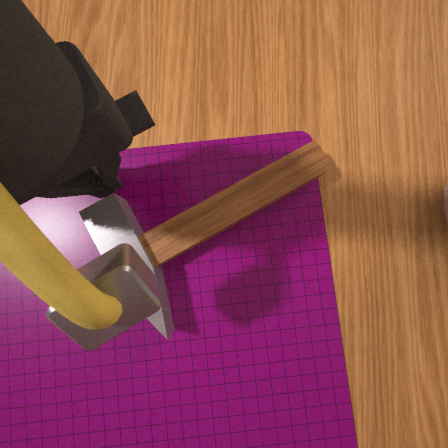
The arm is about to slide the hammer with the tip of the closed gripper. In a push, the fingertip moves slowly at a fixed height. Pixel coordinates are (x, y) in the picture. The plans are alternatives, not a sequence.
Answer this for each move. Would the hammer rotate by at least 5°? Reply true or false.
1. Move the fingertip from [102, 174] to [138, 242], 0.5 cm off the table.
false
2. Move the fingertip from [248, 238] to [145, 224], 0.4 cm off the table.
true
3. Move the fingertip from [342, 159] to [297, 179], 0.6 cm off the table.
false
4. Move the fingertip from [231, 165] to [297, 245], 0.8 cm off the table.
true
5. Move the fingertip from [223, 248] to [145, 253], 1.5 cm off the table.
true
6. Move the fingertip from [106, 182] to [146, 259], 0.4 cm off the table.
false
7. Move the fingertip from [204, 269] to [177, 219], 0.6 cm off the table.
true
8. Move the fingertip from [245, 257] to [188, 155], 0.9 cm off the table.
true
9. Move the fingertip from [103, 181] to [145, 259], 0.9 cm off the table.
false
